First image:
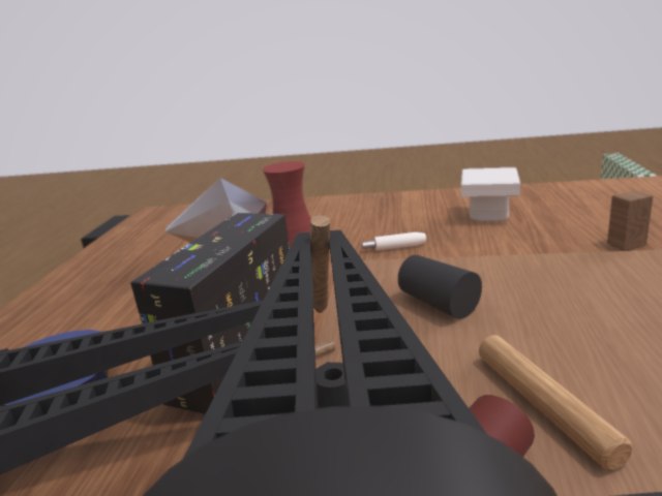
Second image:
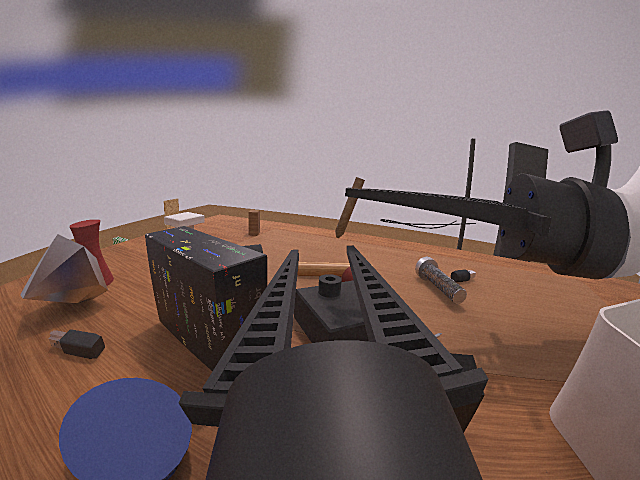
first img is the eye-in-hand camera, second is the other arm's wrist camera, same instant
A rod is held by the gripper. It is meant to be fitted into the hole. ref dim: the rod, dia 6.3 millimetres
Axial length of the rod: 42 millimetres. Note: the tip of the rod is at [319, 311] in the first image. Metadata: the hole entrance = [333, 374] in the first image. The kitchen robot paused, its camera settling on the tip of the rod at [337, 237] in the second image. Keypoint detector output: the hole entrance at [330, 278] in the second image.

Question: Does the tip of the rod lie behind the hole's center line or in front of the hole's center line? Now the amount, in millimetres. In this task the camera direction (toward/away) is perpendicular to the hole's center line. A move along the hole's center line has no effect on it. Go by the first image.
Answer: in front, 3.2 mm

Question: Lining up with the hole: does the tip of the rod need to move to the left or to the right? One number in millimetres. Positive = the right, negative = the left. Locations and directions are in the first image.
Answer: +2.2

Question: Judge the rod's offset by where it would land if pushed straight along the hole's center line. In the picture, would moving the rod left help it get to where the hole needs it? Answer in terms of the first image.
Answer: No

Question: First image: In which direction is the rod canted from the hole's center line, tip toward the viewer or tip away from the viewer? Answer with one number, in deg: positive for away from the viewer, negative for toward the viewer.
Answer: +17

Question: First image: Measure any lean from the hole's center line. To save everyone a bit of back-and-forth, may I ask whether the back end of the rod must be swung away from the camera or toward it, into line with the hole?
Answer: Away

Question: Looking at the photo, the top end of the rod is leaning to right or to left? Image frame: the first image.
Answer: right

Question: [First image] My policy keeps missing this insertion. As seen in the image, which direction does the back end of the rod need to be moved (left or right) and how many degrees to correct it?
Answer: Left, 5 degrees

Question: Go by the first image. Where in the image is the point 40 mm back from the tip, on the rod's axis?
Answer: [320, 226]

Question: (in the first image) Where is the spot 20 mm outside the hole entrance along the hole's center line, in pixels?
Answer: [327, 331]

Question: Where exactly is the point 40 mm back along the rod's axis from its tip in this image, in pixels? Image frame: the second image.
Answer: [359, 181]

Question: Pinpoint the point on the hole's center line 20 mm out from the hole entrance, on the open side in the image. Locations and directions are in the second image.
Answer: [332, 252]

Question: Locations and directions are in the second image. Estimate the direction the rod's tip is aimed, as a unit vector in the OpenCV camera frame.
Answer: [-0.35, 0.90, 0.24]

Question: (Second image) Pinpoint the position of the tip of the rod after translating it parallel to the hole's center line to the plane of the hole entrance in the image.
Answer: [334, 280]

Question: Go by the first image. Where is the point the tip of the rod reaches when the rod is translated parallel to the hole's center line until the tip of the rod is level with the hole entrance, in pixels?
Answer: [328, 379]
